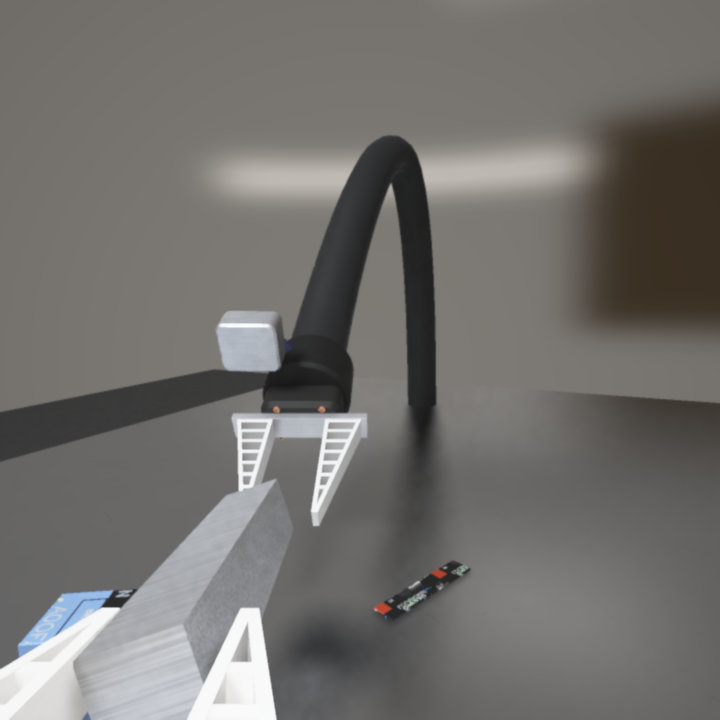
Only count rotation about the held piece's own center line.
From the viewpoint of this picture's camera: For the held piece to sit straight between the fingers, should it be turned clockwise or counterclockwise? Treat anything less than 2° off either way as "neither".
clockwise

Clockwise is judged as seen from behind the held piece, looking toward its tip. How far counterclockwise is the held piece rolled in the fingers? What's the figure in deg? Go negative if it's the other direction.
19

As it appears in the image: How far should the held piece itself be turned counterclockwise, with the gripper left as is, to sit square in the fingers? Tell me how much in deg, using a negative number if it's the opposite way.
-19

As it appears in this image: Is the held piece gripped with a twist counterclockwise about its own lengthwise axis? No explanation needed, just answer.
yes
